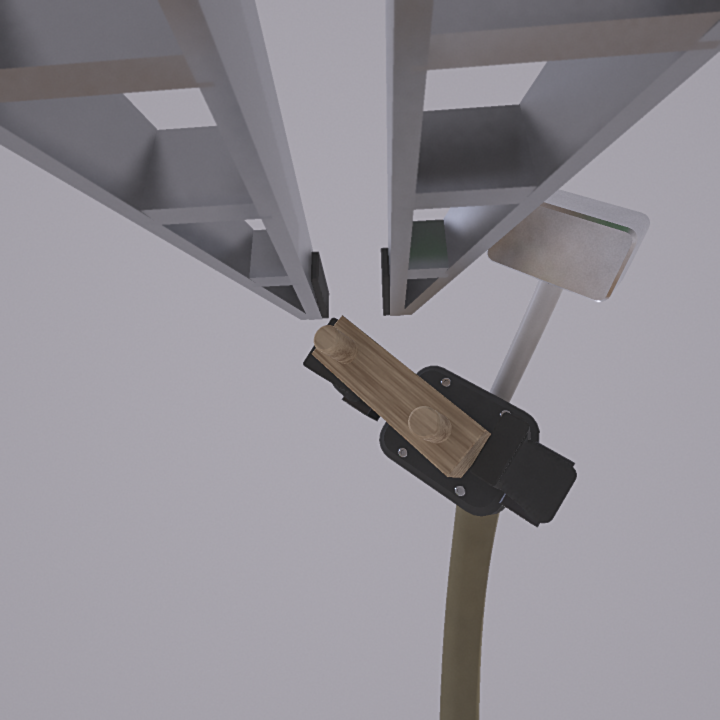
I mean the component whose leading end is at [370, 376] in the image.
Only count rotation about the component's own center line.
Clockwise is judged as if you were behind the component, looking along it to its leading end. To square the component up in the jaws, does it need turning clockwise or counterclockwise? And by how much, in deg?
clockwise, 9°
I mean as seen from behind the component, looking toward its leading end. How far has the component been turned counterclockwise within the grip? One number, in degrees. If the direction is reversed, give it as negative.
+9
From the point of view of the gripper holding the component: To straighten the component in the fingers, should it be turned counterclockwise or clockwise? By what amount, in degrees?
clockwise, 9°
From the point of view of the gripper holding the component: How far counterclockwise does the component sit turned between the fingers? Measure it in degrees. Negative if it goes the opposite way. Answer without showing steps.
+9
